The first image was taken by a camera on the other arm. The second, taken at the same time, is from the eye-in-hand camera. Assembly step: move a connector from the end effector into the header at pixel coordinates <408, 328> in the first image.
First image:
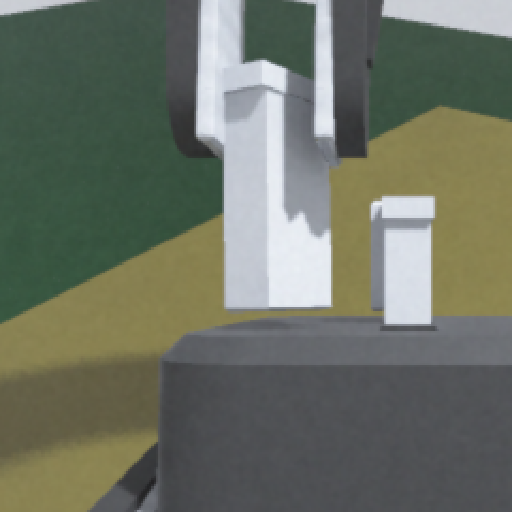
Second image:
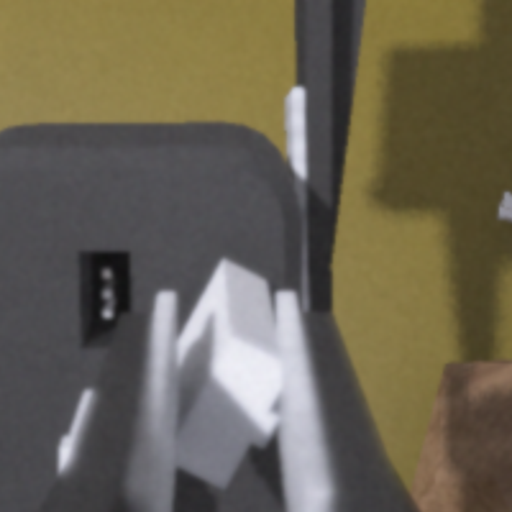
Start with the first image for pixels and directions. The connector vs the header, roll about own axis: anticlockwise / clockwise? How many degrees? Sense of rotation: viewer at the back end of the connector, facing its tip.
Clockwise, 29 deg
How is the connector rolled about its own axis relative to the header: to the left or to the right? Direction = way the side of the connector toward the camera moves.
Left
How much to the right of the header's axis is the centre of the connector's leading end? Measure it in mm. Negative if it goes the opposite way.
-11.0
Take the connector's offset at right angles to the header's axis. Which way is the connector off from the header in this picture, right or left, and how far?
Left, 11.0 mm
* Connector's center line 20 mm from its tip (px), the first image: [277, 82]
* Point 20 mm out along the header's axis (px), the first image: [408, 96]
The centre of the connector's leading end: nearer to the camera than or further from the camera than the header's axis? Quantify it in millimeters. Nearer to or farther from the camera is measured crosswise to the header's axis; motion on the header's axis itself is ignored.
Further, 1.4 mm
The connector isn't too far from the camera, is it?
Yes, it is.
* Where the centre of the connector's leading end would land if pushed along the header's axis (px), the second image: [221, 304]
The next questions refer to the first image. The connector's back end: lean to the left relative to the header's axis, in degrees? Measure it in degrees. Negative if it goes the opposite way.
1
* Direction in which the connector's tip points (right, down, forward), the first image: [0.02, 1.00, -0.08]
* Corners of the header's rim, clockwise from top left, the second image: [78, 251], [130, 250], [132, 347], [80, 347]
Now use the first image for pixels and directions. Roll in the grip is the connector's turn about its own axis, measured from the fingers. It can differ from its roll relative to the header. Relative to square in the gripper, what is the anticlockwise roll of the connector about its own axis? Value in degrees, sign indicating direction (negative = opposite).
-29
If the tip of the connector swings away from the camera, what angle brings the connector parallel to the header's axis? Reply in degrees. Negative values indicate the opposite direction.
1
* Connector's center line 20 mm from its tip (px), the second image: [228, 411]
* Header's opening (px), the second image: [105, 299]
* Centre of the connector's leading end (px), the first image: [280, 310]
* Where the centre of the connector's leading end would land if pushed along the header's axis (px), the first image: [280, 327]
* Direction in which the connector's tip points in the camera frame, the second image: [-0.03, -0.11, 0.99]
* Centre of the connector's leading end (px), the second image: [221, 310]
